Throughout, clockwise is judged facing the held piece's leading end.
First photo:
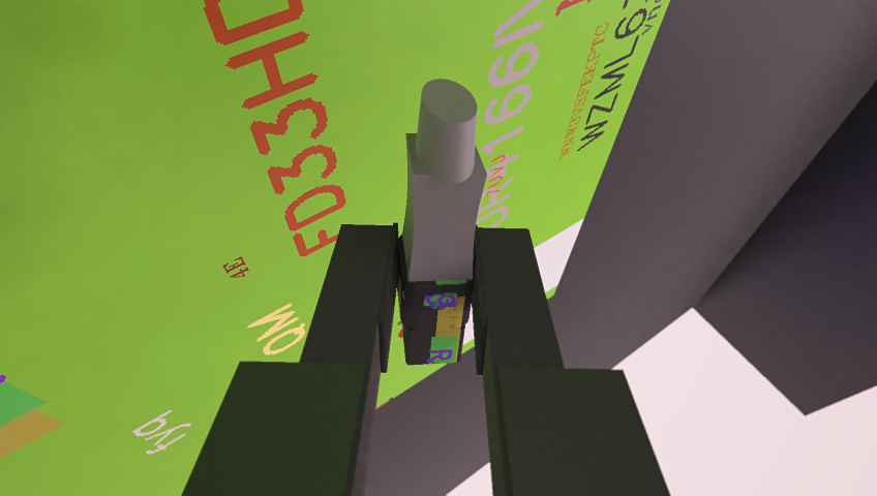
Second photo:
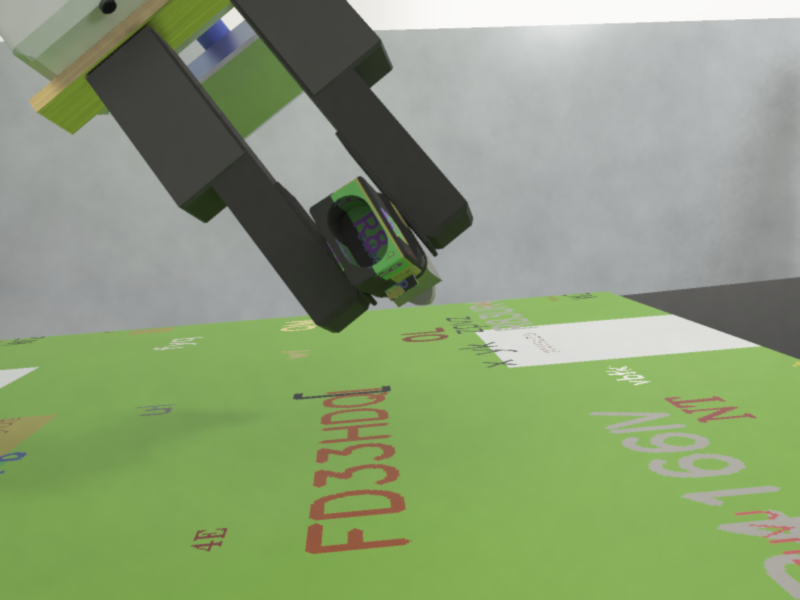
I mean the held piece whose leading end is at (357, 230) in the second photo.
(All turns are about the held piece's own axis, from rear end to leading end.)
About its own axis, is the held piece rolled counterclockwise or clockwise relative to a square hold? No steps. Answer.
clockwise

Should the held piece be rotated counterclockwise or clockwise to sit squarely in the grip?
counterclockwise

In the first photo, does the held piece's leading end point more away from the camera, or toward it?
away
